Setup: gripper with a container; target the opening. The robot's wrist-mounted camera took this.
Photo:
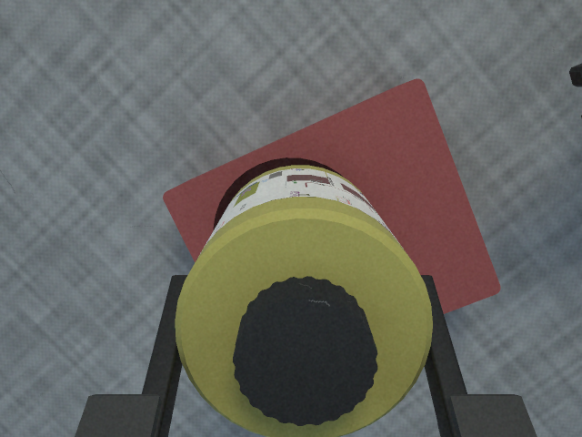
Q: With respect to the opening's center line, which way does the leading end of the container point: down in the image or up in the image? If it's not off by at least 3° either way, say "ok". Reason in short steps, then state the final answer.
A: Leading end at (299, 244)
50 mm back along its center line: (301, 295)
If it were straight, that would be at (293, 288)
The difference has a component of 6.5 px down in the image
At about 3.09 px/mm, that's 6.5 / 3.09 = 2.1 mm
Its rear end leans asin(2.1 / 50) = 2° that way, so its leading end points up in the image
Final answer: ok
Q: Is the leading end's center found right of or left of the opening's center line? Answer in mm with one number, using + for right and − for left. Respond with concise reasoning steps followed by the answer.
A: Leading end at (299, 244), opening at (291, 237)
Gap along the axis ≈ 11.0 mm
Pushed straight in, it lands at (300, 237)
Its miss has a component of 8.7 px right
Scale that way ≈ 2.3 px/mm
Offset = 8.7 / 2.3 = 3.8 mm
Final answer: 3.8
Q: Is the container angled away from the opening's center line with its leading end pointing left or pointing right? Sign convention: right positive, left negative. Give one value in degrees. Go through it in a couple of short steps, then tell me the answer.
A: Leading end at (299, 244)
50 mm back along its center line: (301, 295)
If it were straight, that would be at (293, 288)
The difference has a component of 8.0 px right
At about 3.28 px/mm, that's 8.0 / 3.28 = 2.4 mm
Its rear end leans asin(2.4 / 50) = 3° that way, so its leading end points left
Final answer: -3
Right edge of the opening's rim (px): (371, 238)
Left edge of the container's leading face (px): (224, 244)
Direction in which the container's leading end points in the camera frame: [0.00, -0.25, 0.97]
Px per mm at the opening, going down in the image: 2.2
